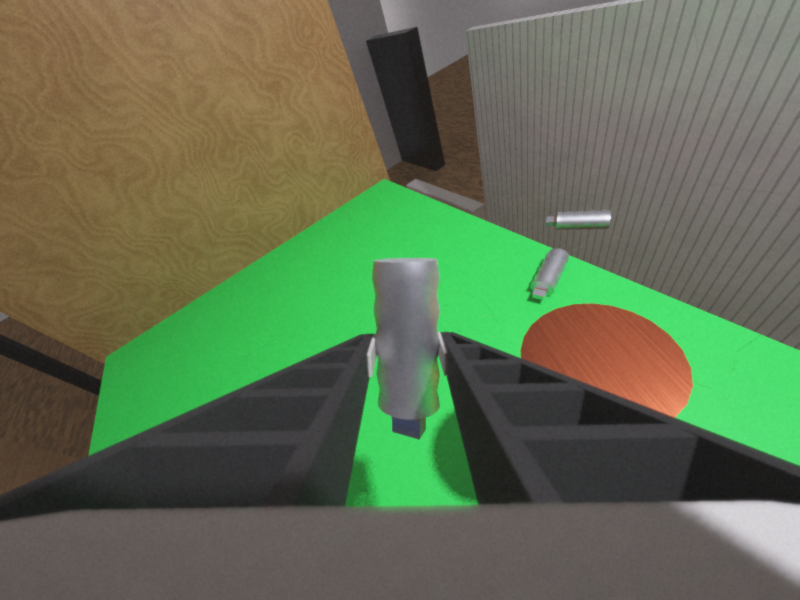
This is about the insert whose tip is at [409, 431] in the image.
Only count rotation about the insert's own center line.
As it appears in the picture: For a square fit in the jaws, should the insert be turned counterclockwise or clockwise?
counterclockwise
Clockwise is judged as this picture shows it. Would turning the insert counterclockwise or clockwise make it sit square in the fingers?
counterclockwise
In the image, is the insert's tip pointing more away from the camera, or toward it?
away
